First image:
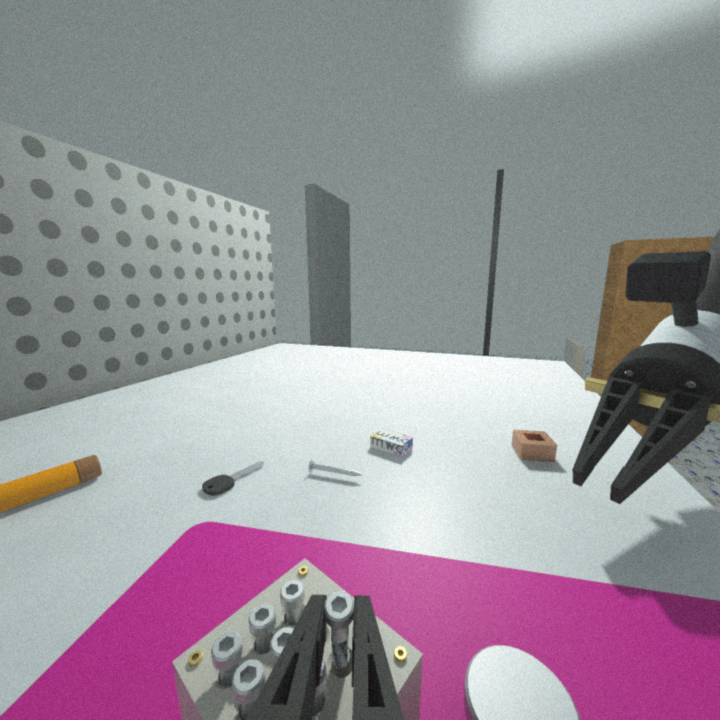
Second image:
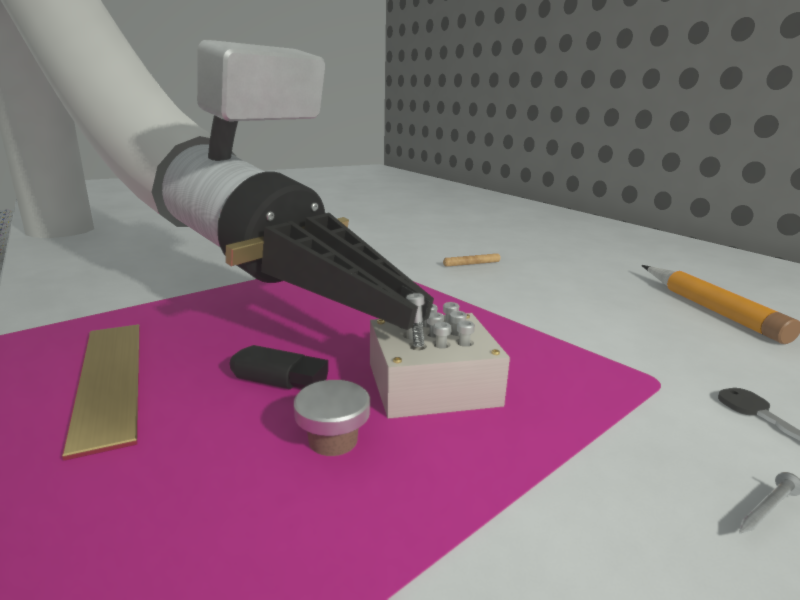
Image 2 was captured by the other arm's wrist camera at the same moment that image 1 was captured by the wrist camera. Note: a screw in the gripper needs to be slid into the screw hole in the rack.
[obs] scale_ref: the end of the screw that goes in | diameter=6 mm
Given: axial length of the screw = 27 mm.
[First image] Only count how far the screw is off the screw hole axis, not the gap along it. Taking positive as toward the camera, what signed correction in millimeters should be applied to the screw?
+1 mm
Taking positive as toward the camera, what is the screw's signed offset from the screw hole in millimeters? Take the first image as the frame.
-1 mm
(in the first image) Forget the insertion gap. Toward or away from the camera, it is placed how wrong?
Too far away from the camera
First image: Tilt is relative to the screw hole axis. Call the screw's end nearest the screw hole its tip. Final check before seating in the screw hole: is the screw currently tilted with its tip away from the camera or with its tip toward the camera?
It is tilted with its tip 8° away from the camera.
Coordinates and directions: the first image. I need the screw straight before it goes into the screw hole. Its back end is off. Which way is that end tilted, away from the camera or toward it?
Toward the camera.
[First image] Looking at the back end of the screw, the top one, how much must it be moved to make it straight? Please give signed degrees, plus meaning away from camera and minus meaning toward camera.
+8°
